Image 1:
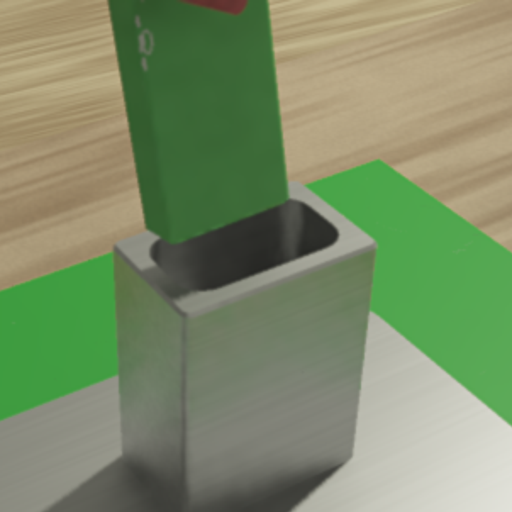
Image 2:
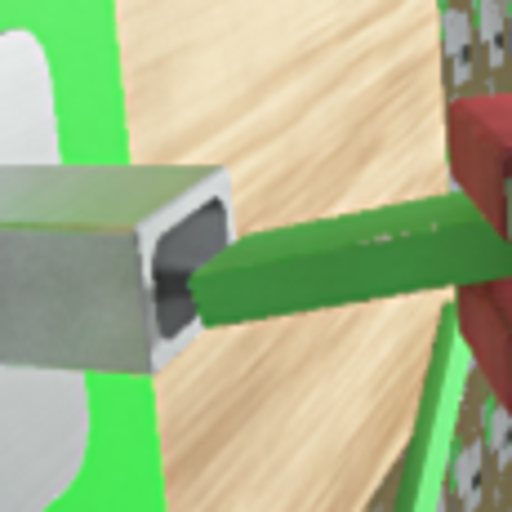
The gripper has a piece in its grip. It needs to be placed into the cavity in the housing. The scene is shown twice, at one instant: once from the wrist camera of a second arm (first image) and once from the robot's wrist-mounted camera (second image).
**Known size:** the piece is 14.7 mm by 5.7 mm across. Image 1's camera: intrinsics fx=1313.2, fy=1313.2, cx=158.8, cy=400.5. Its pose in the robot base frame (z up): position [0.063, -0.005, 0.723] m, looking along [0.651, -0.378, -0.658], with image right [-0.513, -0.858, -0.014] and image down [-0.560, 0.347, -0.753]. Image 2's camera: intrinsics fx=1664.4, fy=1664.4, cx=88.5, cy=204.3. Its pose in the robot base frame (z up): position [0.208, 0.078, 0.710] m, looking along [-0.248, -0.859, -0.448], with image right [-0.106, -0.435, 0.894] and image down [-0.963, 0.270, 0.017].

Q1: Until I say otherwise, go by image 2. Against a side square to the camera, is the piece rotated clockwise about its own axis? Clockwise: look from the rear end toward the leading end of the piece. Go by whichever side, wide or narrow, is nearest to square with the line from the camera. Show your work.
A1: Across its leading end, its midline runs from [215, 259] to [229, 303]
Square to the camera, that would run from [218, 258] to [227, 304]
So it's rolled about 13° anticlockwise
=> No
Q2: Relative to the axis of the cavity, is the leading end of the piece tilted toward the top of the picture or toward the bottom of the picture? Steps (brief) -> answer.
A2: Leading end at [222, 281]
20 mm back along its center line: [411, 245]
If it were straight, that would be at [420, 289]
The difference has a component of 43.4 px toward the top of the picture
At about 10.69 px/mm, that's 43.4 / 10.69 = 4.1 mm
Its rear end leans asin(4.1 / 20) = 12° that way, so its leading end points toward the bottom of the picture
=> Down
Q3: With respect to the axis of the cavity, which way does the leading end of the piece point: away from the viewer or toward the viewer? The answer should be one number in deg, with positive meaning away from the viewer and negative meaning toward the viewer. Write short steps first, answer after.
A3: If it were straight, the piece would be seen about 68° from end-on
It's seen about 63° from end-on
Its rear end leans 68 - 63 = 5° toward the viewer, so its leading end points away from the viewer
=> 5
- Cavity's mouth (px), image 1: [244, 242]
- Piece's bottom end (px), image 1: [218, 217]
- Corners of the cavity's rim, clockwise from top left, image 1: [137, 245], [292, 191], [352, 239], [192, 299]
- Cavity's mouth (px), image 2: [193, 266]
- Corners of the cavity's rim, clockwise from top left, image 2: [148, 243], [224, 188], [233, 287], [159, 350]
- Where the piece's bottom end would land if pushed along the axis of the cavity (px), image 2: [180, 279]
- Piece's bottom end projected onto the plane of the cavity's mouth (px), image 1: [217, 253]
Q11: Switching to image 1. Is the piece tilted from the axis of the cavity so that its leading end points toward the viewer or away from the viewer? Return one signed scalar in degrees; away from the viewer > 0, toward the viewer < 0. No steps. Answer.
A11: -10
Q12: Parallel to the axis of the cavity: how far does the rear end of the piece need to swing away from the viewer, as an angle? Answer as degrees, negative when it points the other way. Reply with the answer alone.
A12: -10
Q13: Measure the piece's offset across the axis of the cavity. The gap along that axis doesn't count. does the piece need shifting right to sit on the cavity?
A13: yes
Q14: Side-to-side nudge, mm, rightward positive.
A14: 2.8 mm
